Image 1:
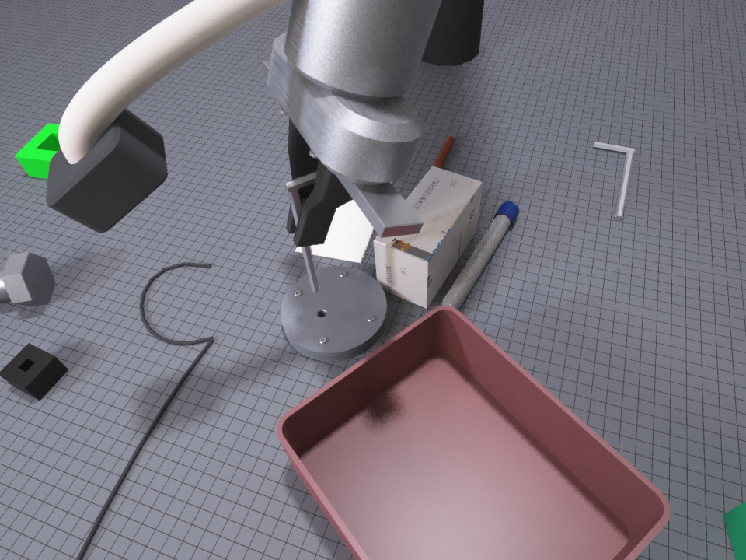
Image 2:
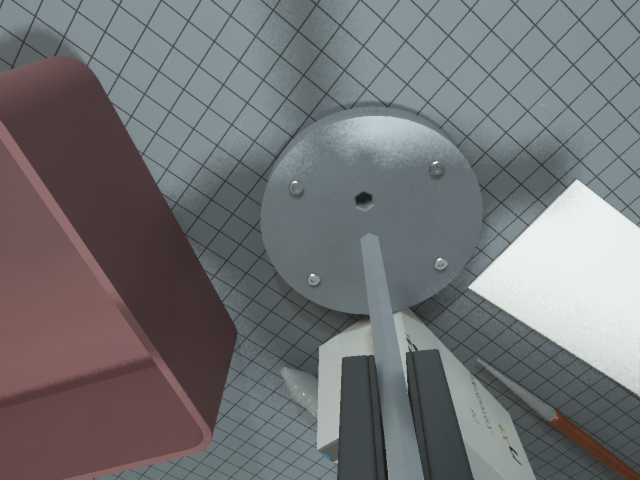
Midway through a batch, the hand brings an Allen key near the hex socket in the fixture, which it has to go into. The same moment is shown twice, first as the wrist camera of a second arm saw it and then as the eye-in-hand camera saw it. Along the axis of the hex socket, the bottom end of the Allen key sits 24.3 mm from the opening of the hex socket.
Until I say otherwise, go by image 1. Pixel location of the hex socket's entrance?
[321, 313]

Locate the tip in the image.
[316, 289]

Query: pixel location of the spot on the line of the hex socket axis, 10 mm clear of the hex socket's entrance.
[319, 304]

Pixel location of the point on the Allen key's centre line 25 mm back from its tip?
[309, 262]

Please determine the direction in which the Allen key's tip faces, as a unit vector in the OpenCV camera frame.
[0.06, 0.63, 0.78]

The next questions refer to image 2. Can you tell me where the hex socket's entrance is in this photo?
[364, 201]

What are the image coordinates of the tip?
[369, 241]

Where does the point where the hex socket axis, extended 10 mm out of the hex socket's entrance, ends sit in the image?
[366, 216]

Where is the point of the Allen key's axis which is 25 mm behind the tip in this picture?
[378, 299]

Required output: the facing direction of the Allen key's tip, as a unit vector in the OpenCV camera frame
[0.00, -0.49, 0.87]

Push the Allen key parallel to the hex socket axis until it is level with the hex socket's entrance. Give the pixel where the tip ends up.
[363, 201]

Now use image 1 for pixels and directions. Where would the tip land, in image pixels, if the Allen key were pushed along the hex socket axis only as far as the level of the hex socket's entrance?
[322, 313]

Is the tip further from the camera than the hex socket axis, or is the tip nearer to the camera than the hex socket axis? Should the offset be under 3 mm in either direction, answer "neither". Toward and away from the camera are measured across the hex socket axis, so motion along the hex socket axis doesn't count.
neither

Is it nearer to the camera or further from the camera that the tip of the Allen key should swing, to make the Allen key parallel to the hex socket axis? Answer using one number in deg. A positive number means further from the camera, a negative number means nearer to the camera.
0
